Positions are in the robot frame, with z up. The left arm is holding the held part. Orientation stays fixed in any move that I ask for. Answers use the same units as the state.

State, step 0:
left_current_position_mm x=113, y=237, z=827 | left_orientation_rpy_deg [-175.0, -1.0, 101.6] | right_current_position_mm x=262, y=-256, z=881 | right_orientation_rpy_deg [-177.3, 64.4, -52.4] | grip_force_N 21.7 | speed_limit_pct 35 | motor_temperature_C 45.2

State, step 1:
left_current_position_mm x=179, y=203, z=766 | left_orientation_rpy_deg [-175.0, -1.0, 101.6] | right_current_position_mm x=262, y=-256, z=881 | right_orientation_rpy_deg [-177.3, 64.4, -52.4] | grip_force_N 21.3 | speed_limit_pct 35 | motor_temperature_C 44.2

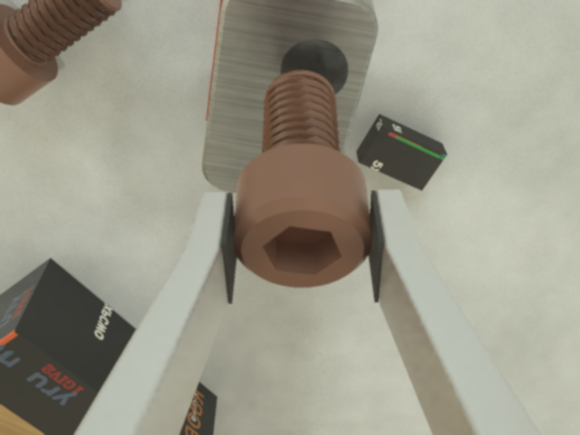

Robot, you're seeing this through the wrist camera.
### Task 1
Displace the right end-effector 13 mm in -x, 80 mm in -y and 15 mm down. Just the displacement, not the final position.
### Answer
x=-13, y=-80, z=-15
